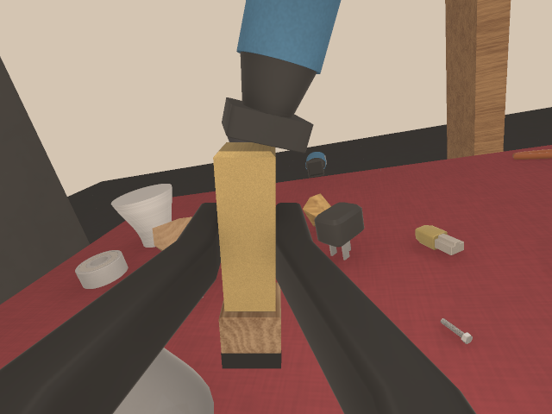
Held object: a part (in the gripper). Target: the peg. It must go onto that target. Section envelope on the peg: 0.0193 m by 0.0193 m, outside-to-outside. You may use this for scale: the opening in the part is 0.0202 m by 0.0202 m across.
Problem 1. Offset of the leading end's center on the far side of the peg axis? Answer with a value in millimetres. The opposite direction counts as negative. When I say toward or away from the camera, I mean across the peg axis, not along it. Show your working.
Leading end at (260, 137), peg at (246, 146)
Gap along the axis ≈ 3.5 mm
Pushed straight on, it lands at (261, 148)
Its miss has a component of 1.8 px nearer to the camera
Scale that way ≈ 0.57 px/mm
Offset = 1.8 / 0.57 = 3.2 mm
Answer: -3.2
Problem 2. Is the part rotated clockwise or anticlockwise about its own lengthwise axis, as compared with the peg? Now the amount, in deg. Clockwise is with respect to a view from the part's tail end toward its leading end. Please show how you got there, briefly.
Across its leading end, its midline runs from (223, 129) to (295, 144)
Matched to the peg, that would run from (223, 127) to (297, 146)
So it's rolled about 13° anticlockwise
Answer: 13 degrees anticlockwise
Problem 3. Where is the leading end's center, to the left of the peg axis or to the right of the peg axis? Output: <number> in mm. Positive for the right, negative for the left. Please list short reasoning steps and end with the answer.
Leading end at (260, 137), peg at (246, 146)
Gap along the axis ≈ 3.5 mm
Pushed straight on, it lands at (261, 148)
Its miss has a component of 14.1 px to the right
Scale that way ≈ 3.03 px/mm
Offset = 14.1 / 3.03 = 4.7 mm
Answer: 4.7
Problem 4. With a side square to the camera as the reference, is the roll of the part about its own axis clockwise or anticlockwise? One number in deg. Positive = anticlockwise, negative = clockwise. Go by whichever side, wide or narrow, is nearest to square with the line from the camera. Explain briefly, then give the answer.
Across its leading end, its midline runs from (223, 129) to (295, 144)
Square to the camera, that would run from (223, 127) to (297, 146)
So it's rolled about 12° anticlockwise
Answer: 12
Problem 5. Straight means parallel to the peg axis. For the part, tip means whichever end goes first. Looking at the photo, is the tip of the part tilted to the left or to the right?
To the left.
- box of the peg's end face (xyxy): [218, 142, 271, 151]
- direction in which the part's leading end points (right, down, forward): [-0.25, 0.90, 0.35]
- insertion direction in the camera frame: [0.00, 0.93, 0.37]
